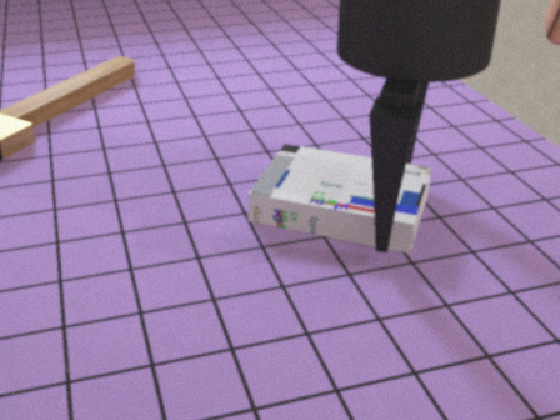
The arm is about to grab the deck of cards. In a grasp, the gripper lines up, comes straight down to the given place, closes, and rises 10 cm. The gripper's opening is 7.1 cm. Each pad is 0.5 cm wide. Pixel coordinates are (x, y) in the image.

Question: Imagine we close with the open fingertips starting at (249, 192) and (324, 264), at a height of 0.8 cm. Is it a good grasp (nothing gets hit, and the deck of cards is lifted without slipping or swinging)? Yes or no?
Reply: No
